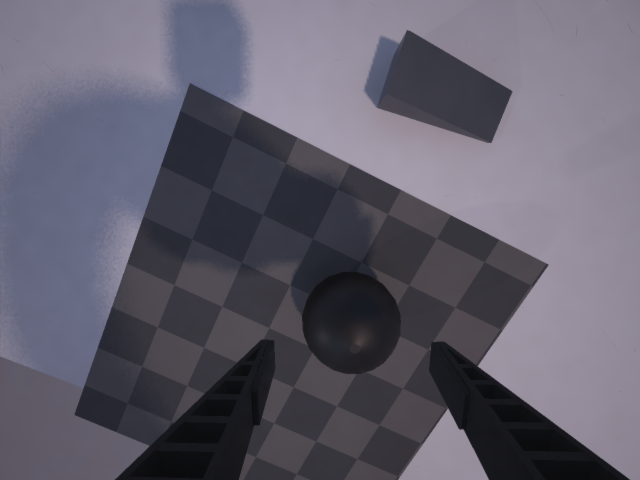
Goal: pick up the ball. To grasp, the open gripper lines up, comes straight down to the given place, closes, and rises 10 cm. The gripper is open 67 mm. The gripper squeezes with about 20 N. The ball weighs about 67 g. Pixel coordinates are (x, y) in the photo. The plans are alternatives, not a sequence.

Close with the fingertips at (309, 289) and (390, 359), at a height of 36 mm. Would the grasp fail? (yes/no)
no

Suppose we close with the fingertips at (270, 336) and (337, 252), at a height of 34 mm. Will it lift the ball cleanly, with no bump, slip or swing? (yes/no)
no

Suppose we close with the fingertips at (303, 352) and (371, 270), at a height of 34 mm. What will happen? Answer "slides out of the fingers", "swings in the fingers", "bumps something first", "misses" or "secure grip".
secure grip
